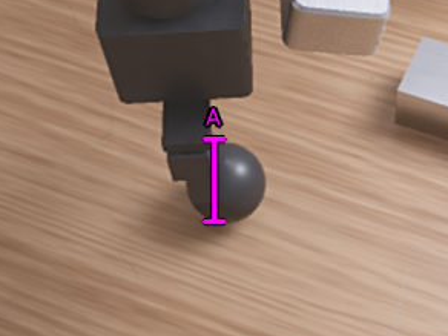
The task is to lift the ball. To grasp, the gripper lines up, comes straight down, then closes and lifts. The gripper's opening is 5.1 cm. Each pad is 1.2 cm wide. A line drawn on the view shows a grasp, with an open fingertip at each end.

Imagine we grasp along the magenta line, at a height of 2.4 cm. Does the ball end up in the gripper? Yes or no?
Yes
